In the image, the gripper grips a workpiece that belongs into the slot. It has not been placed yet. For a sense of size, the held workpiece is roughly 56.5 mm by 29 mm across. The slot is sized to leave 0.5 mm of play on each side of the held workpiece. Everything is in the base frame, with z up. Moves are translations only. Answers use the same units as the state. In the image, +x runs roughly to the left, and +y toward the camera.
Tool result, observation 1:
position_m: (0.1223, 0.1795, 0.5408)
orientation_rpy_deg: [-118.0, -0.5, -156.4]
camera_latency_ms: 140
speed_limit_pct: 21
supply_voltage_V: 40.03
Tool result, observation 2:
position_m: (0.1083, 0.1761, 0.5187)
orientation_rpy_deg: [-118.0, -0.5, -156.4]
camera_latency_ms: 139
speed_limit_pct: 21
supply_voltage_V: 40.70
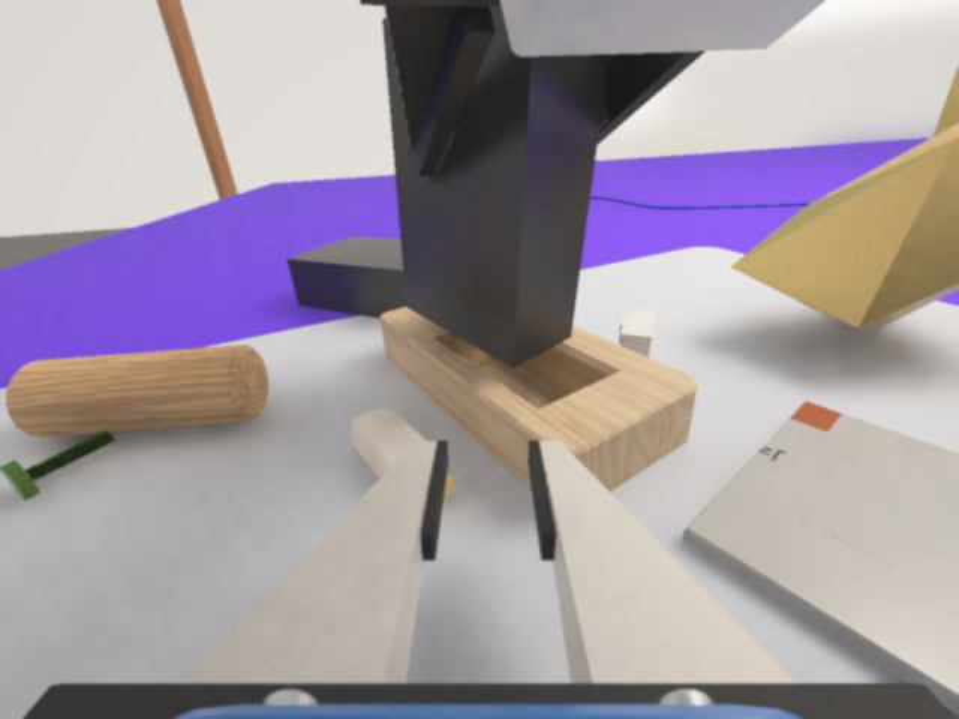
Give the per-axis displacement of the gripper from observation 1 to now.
(-0.0140, -0.0034, -0.0221)
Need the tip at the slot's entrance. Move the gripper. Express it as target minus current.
(-0.0118, 0.0118, -0.0065)
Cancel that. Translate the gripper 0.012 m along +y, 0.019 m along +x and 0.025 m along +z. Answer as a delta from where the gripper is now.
(0.0190, 0.0120, 0.0250)
